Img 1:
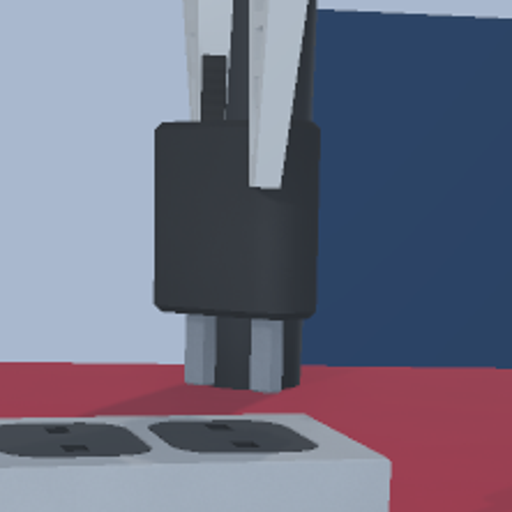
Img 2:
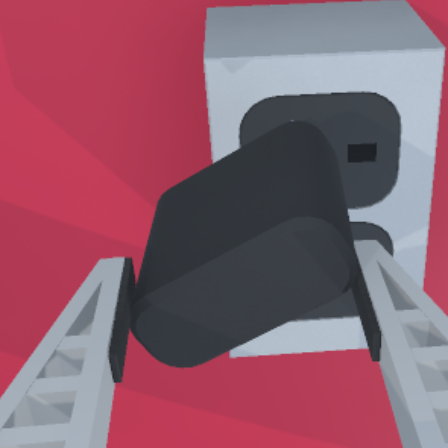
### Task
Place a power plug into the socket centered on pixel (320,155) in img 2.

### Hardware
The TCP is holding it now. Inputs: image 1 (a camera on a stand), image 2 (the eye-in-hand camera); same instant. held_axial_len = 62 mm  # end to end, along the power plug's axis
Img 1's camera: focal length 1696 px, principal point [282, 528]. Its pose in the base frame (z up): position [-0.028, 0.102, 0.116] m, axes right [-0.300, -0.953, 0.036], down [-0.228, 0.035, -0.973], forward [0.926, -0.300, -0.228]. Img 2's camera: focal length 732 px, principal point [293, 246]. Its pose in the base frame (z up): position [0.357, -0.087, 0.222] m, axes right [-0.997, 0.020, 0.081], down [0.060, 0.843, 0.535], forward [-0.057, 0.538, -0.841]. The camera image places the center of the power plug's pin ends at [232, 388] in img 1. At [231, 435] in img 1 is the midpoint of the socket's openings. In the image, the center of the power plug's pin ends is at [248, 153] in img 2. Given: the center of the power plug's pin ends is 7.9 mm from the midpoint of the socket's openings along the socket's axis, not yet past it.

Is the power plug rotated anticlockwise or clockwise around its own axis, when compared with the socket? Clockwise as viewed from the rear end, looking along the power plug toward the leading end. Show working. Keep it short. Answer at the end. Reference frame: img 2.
Across its leading end, its midline runs from [201, 180] to [297, 125]
Matched to the socket, that would run from [191, 155] to [305, 151]
So it's rolled about 30° anticlockwise
Answer: Anticlockwise
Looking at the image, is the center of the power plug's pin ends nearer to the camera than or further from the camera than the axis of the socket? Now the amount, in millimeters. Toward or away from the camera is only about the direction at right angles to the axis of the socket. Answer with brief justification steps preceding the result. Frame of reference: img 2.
Img 2: leading end at [248, 153], socket at [320, 155]
Img 1: leading end at [232, 388], socket at [231, 435]
Let g be the gap along the axis, d the offset away from img 2's camera, and s the offset to the right in img 2
s ≈ -18.2 mm
In img 2 it looks -5.1 mm out along the axis: 0.44 g + 0.89 d + 0.1 s = -5.1
In img 1 it looks 11.3 mm out along the axis: 0.98 g - 0.07 d - 0.16 s = 11.3
Solving: g = 8.0 mm, d = -7.6 mm
Answer: Nearer, 7.6 mm
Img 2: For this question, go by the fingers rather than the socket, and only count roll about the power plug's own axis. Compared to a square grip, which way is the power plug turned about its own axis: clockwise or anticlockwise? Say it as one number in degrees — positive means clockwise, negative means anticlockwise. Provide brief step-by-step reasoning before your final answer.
Across its leading end, its midline runs from [201, 180] to [297, 125]
Square in the fingers, that would run from [191, 155] to [305, 151]
So it's rolled about 30° anticlockwise
Answer: -30
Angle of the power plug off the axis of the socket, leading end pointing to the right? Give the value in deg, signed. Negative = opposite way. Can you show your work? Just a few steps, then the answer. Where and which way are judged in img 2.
Leading end at [248, 153]
50 mm back along its center line: [242, 266]
If it were straight, that would be at [255, 265]
The difference has a component of 13.1 px to the left
At about 5.23 px/mm, that's 13.1 / 5.23 = 2.5 mm
Its rear end leans asin(2.5 / 50) = 3° that way, so its leading end points to the right
Answer: 3
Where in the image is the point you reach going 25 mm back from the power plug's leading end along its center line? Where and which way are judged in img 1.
[233, 281]
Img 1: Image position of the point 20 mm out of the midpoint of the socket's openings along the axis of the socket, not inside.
[234, 347]
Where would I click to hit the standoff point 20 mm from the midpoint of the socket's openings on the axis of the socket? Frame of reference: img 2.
[330, 191]
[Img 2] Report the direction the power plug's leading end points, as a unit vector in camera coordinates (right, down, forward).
[-0.03, -0.54, 0.84]
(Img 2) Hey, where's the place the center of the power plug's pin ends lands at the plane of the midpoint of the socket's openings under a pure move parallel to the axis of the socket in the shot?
[247, 140]
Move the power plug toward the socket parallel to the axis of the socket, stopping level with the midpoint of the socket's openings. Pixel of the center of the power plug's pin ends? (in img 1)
[231, 421]
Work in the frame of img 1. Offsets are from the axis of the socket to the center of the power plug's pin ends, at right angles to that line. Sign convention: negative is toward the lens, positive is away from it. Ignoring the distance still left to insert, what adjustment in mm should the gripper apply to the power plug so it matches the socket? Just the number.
-19.8
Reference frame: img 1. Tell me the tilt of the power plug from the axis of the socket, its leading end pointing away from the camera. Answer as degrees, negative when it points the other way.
-3
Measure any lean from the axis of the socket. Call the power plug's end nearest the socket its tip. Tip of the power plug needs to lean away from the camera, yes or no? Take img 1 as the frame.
Yes
